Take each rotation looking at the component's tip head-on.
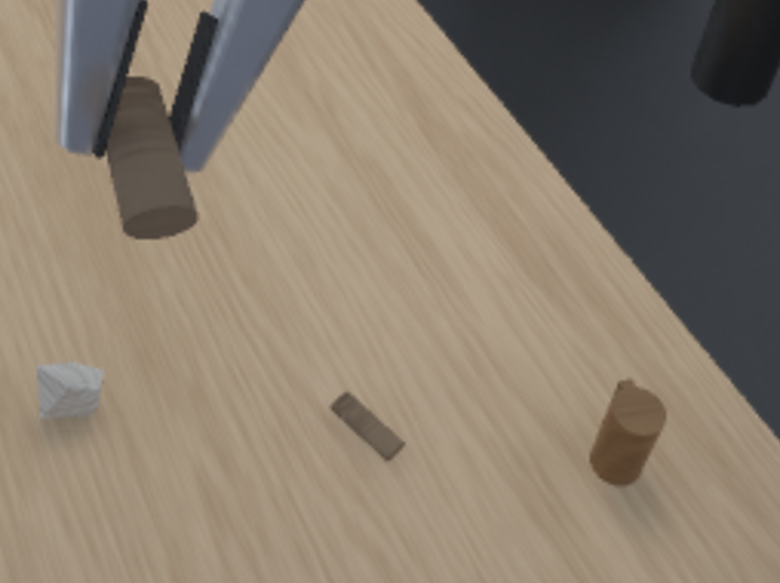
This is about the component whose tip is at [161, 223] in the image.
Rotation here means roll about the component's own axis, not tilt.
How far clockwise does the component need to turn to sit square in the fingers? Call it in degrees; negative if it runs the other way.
+23
